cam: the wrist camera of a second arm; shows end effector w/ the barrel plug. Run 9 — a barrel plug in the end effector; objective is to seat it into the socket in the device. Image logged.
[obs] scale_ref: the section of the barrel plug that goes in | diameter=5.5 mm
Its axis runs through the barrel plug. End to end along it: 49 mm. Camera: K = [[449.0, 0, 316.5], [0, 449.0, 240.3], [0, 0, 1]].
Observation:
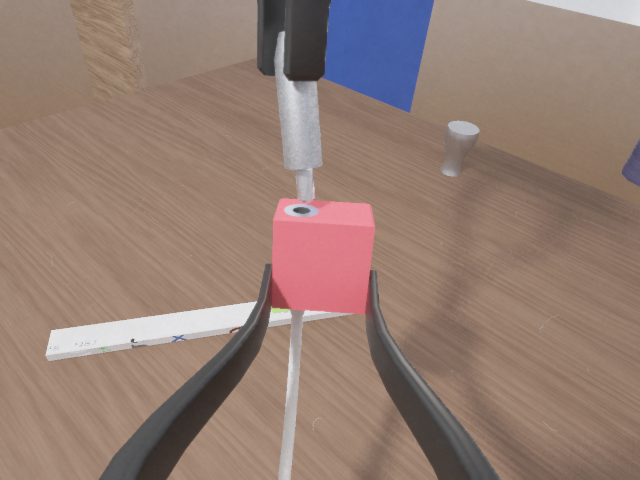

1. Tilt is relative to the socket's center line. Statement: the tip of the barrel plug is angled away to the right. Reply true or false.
true
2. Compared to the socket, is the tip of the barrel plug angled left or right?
Right.
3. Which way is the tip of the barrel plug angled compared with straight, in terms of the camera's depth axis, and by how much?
Toward the camera, 7°
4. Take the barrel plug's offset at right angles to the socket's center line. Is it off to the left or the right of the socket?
right
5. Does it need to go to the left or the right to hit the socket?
left
